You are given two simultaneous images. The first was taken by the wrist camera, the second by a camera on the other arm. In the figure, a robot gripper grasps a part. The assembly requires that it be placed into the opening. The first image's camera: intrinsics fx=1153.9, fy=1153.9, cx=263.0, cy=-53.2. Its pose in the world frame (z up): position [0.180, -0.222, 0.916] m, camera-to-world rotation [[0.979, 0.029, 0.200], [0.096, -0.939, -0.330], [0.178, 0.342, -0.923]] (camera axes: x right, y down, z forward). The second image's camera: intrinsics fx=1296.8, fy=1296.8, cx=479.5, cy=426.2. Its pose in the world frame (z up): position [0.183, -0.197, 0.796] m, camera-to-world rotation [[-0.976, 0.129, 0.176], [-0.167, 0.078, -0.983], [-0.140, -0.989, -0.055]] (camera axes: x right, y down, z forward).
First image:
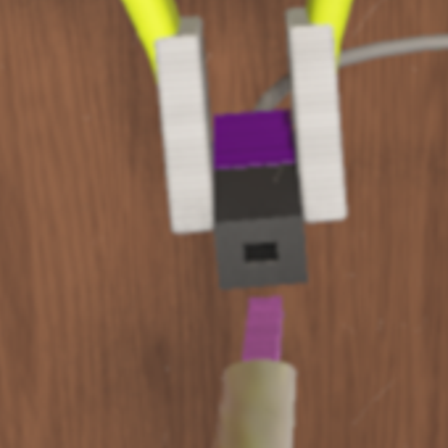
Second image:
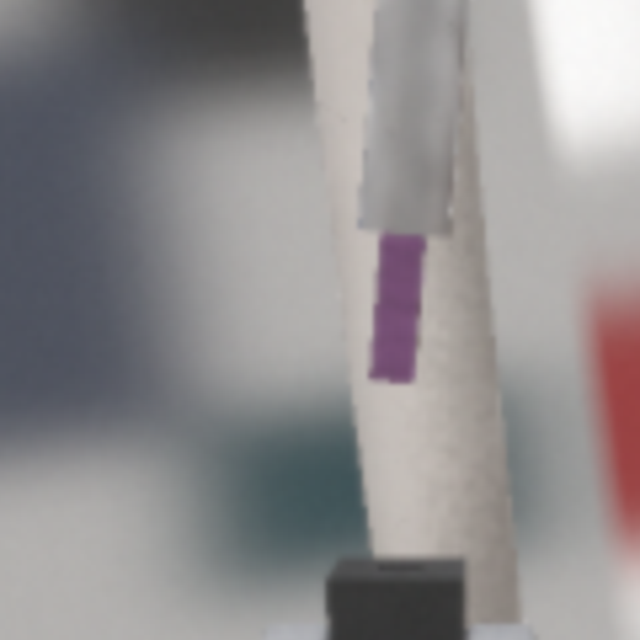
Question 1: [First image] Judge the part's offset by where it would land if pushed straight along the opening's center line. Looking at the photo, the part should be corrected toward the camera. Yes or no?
No

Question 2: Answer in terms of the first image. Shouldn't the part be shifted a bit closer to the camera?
No

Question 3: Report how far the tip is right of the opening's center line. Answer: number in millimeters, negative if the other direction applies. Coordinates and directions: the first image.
+0.3

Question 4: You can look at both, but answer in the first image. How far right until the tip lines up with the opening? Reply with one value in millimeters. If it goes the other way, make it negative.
-0.3

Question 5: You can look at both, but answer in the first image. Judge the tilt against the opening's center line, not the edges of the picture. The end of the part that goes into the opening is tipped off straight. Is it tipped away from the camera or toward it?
away

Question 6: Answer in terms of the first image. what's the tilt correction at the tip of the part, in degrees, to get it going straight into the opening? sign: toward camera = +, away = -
+4°

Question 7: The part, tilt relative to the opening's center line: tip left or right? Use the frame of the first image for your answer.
Right

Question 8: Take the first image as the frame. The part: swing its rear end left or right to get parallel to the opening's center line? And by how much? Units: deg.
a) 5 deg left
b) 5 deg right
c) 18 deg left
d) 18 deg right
b
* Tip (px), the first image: [266, 305]
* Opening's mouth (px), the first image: [261, 253]
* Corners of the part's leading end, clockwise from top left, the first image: [249, 297], [281, 296], [283, 314], [251, 315]
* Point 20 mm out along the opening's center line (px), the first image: [266, 345]
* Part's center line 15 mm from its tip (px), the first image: [259, 380]
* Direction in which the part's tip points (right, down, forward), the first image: [0.06, -0.28, 0.96]
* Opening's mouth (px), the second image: [399, 567]
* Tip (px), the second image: [391, 381]
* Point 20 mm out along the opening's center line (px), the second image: [399, 362]
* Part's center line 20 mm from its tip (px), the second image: [409, 162]
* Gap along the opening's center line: 18.4 mm
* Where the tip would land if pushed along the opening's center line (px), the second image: [392, 577]
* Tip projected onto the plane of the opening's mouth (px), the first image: [261, 224]

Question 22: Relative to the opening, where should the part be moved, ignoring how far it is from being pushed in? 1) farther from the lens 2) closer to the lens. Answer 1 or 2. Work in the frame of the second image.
1

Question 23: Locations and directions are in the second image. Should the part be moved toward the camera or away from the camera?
away from the camera

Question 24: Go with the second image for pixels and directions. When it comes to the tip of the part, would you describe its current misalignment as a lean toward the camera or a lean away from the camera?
Away
